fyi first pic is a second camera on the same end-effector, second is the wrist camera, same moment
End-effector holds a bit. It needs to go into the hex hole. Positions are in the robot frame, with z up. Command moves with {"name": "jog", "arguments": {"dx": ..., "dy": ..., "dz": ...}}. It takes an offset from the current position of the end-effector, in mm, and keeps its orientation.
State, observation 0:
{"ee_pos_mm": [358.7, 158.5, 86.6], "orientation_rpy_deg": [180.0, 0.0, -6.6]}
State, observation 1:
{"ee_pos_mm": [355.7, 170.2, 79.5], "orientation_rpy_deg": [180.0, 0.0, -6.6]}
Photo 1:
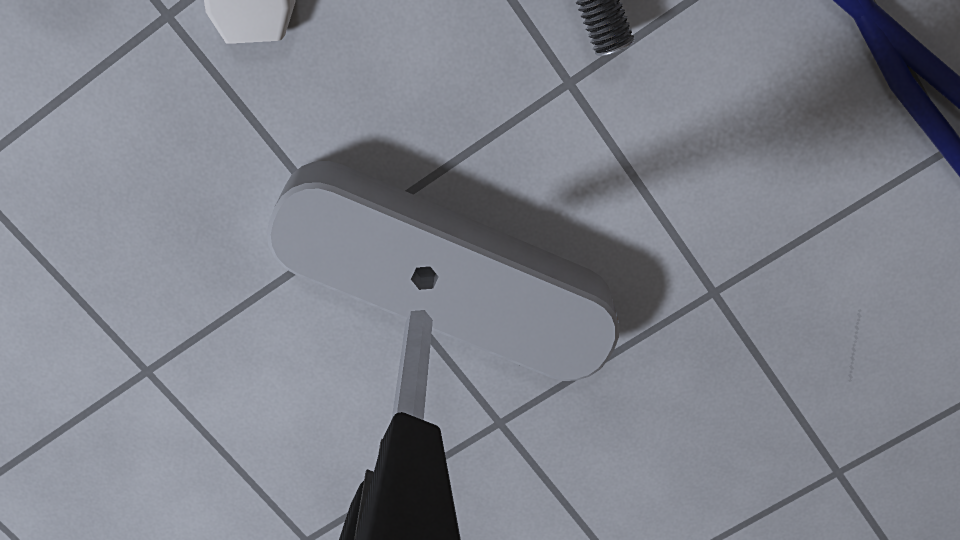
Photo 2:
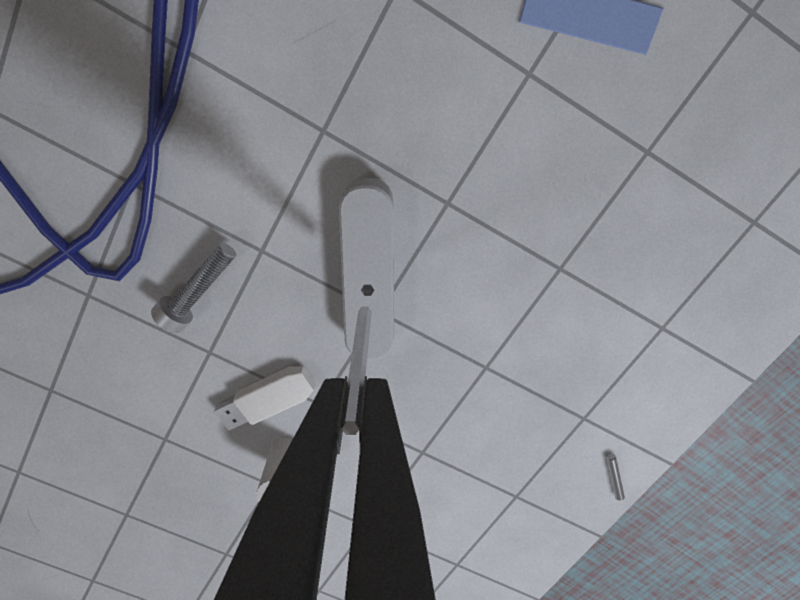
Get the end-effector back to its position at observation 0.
{"name": "jog", "arguments": {"dx": 3.0, "dy": -11.7, "dz": 7.1}}
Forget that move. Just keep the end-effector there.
{"name": "jog", "arguments": {"dx": 0.0, "dy": 0.0, "dz": 0.0}}
